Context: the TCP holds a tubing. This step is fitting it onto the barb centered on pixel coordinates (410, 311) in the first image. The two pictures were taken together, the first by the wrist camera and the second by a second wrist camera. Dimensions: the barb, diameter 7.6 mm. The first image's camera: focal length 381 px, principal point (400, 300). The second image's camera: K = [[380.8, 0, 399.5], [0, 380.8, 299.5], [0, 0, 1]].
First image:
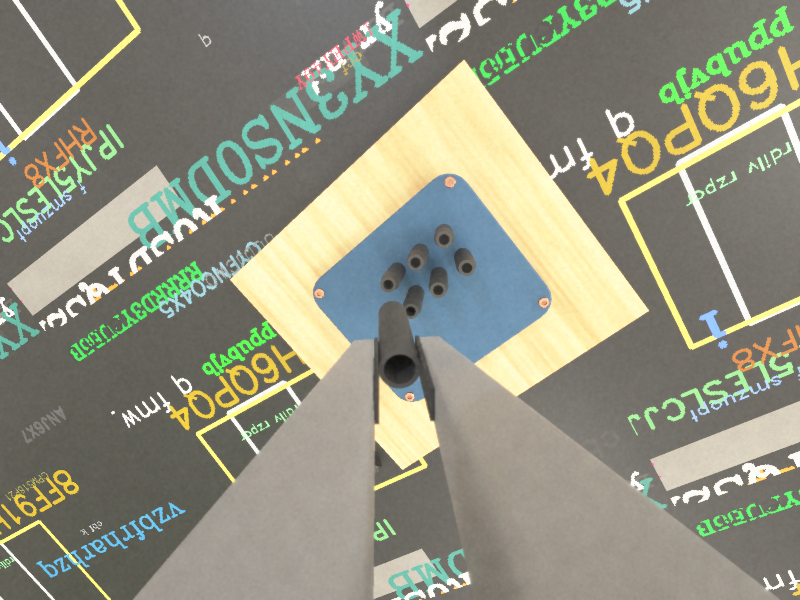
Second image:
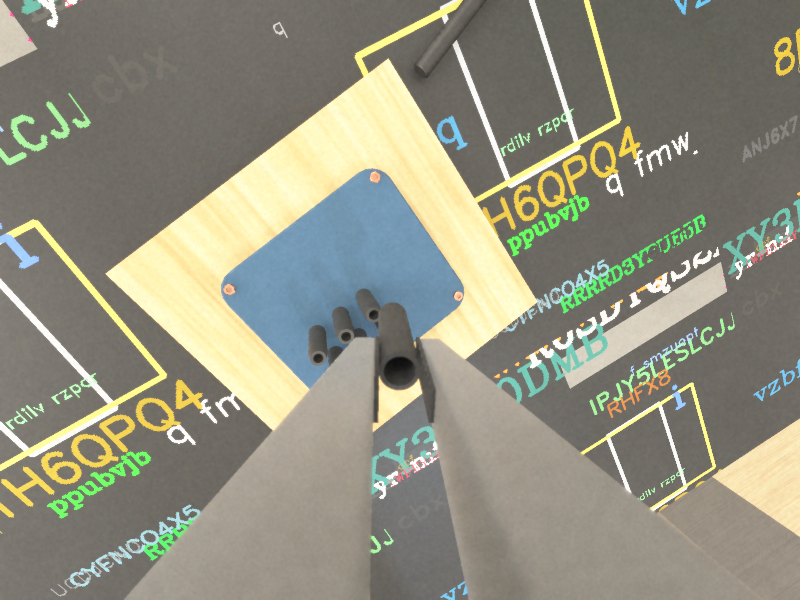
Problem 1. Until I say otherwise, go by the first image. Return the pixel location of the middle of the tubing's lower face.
(392, 314)
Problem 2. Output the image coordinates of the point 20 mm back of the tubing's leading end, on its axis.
(394, 331)
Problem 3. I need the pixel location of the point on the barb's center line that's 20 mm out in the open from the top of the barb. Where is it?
(405, 328)
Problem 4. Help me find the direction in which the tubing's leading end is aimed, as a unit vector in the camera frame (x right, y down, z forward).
[-0.06, -0.24, 0.97]
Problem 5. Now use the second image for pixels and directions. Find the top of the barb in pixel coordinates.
(373, 314)
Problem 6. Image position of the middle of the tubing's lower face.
(392, 315)
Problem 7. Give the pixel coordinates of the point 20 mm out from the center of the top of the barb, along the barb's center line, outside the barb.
(383, 332)
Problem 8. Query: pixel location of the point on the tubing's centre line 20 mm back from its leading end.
(394, 333)
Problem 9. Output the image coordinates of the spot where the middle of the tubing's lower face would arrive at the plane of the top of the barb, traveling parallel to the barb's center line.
(391, 313)
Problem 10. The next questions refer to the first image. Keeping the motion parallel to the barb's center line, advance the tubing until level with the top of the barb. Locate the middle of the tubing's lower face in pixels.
(393, 312)
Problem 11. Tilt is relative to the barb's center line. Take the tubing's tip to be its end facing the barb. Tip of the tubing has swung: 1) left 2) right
1
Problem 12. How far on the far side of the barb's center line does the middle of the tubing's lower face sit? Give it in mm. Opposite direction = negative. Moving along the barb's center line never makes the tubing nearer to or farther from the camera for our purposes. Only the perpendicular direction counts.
2.7
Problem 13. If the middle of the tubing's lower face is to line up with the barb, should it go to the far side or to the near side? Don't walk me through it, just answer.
near side
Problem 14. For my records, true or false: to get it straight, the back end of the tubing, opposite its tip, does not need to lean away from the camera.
False
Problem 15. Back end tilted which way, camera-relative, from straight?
Toward the camera.
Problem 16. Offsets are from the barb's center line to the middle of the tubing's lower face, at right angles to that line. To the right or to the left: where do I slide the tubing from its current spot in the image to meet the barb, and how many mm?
To the right, 6.0 mm
